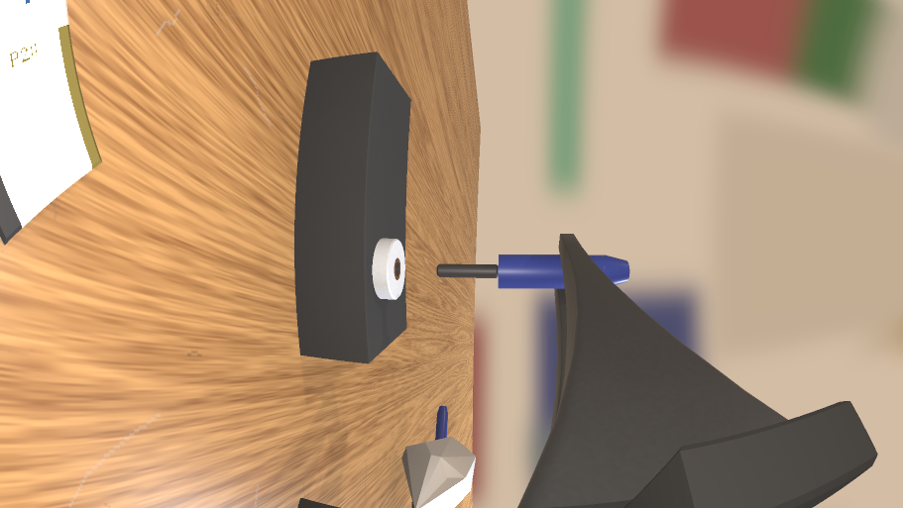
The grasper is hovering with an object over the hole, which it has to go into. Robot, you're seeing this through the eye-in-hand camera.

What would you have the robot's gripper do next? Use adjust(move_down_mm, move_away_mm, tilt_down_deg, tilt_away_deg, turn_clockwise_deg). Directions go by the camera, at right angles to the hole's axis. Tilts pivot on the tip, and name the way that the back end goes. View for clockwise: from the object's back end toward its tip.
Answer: adjust(-0.1, 0.1, 0, 0, 0)
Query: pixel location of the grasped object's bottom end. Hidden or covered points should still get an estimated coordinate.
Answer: [437, 270]
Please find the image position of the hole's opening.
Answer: [397, 269]
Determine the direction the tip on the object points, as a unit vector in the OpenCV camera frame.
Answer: [-1.00, -0.01, 0.01]
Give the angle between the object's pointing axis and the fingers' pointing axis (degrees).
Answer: 90 deg
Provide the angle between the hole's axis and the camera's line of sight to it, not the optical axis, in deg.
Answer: 73 deg
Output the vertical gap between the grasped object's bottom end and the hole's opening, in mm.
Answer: 12 mm
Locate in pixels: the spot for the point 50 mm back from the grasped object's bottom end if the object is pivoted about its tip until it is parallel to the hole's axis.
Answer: [606, 271]
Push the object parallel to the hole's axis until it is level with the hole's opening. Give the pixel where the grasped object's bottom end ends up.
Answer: [397, 269]
